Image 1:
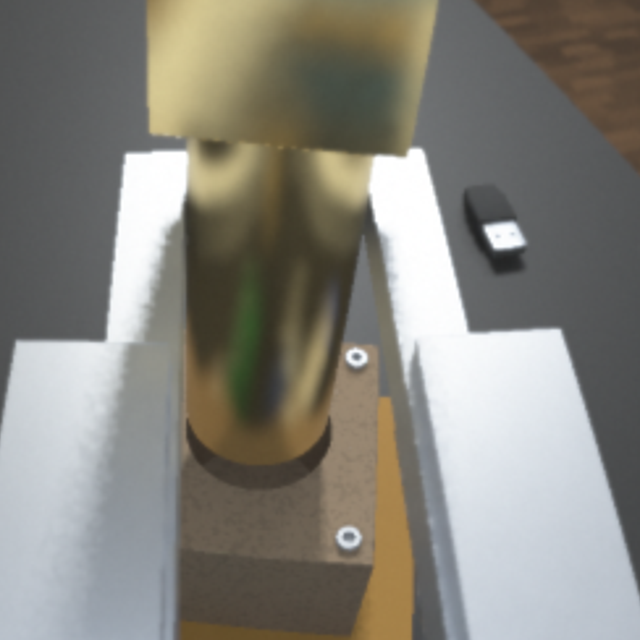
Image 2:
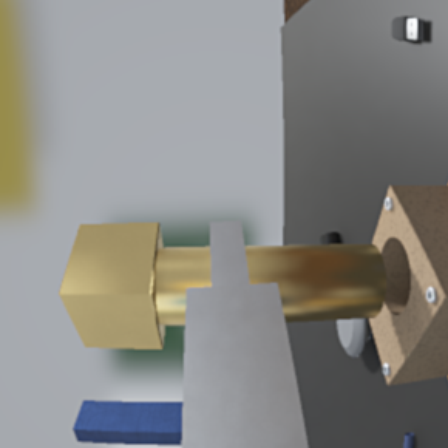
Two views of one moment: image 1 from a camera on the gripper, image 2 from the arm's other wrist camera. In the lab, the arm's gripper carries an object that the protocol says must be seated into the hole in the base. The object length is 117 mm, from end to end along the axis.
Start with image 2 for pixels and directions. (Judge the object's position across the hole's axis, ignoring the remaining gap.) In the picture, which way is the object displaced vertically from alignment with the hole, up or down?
Down

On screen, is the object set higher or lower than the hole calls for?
lower
